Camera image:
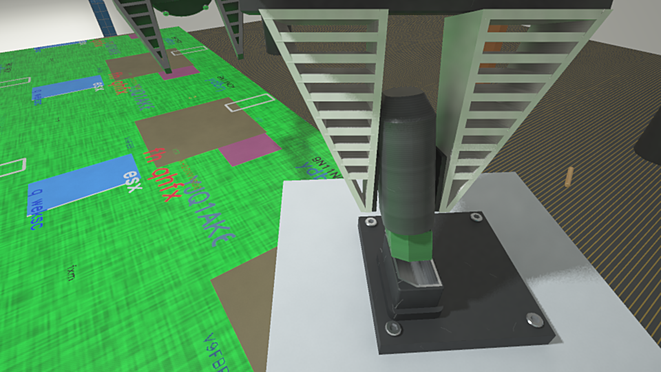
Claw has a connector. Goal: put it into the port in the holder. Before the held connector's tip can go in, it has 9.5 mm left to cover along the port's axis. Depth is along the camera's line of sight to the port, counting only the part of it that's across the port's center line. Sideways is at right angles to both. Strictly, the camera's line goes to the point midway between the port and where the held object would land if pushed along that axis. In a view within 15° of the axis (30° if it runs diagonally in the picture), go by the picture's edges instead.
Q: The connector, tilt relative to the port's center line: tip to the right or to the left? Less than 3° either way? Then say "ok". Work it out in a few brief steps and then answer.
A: Tip at [405, 241]
50 mm back along its center line: [402, 101]
If it were straight, that would be at [432, 115]
The difference has a component of 35.0 px to the left
At about 3.64 px/mm, that's 35.0 / 3.64 = 9.6 mm
Its back end leans asin(9.6 / 50) = 11° that way, so its tip points to the right
Final answer: right
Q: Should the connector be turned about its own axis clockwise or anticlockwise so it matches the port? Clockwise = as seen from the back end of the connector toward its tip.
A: anticlockwise
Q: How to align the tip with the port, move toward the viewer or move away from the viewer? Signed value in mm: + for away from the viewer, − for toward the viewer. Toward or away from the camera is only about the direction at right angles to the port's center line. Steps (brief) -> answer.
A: Tip at [405, 241], port at [412, 257]
Gap along the axis ≈ 9.5 mm
Pushed straight in, it lands at [402, 258]
Its miss has a component of 3.5 px toward the viewer
Scale that way ≈ 2.05 px/mm
Offset = 3.5 / 2.05 = 1.7 mm
Final answer: +1.7
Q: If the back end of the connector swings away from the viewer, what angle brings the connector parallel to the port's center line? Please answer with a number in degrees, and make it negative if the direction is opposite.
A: -12
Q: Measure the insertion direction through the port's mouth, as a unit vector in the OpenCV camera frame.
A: [0.01, 0.77, 0.63]
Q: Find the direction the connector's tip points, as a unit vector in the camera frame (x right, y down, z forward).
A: [0.12, 0.91, 0.40]
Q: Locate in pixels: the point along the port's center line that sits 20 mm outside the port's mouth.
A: [421, 220]
